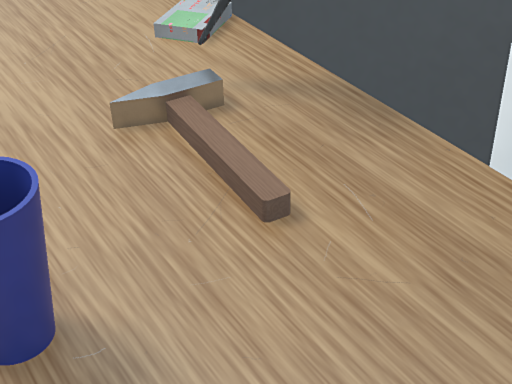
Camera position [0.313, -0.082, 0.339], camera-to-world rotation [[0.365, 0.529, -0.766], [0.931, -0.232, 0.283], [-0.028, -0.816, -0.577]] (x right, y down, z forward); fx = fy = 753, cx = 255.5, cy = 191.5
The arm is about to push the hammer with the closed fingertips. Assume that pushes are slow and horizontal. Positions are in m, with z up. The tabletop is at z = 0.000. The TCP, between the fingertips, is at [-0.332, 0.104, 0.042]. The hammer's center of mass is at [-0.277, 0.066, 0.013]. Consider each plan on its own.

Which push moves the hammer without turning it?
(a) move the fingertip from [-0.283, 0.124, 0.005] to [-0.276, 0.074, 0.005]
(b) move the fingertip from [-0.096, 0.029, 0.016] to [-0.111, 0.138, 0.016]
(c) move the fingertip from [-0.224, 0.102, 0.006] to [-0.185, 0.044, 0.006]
(a)

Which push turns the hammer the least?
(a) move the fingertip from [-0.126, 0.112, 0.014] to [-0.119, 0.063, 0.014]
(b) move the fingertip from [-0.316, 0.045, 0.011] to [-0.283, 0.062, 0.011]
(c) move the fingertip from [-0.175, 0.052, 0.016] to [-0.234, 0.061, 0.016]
(b)

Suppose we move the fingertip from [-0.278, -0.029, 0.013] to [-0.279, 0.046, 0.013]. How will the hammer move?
It slides along with almost no turn.

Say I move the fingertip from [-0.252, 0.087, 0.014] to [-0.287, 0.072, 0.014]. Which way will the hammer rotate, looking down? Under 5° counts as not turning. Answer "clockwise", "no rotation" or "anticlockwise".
anticlockwise

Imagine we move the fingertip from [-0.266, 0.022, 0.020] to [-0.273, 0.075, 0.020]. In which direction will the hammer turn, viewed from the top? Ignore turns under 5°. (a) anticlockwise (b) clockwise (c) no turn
a

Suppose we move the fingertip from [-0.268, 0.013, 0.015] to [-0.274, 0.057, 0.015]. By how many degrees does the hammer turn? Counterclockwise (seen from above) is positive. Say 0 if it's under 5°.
0
